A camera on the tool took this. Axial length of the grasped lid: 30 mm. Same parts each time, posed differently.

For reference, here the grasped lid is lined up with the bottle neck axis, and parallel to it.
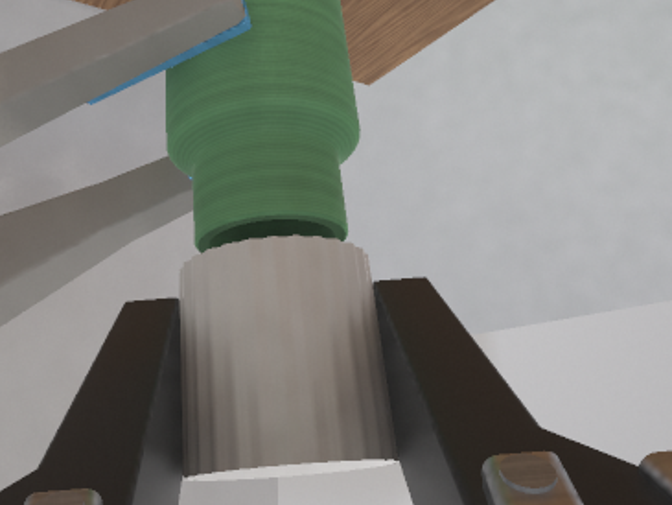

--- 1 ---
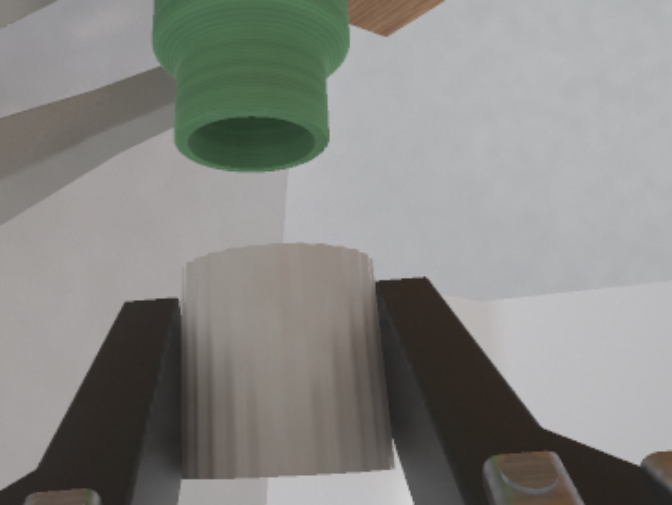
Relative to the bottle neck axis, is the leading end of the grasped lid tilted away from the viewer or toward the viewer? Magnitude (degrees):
Toward, 0.6 degrees

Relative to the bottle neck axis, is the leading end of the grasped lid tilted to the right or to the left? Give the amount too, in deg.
Left, 2.0 degrees
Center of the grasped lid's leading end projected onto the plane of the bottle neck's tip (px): (275, 160)
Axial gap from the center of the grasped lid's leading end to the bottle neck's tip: 18.8 mm

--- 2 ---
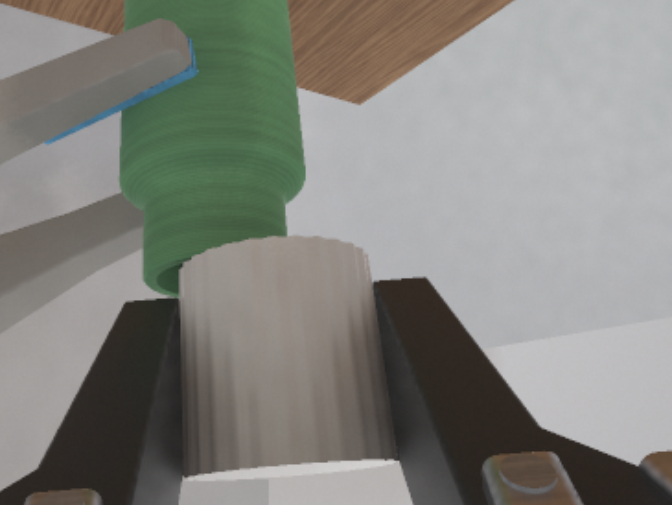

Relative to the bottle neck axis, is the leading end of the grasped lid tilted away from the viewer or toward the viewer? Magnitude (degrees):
Toward, 1.1 degrees

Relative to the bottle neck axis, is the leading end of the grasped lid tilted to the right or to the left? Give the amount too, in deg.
Left, 0.3 degrees
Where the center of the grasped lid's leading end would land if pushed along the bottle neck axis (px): (273, 260)
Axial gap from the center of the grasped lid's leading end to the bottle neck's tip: 1.4 mm
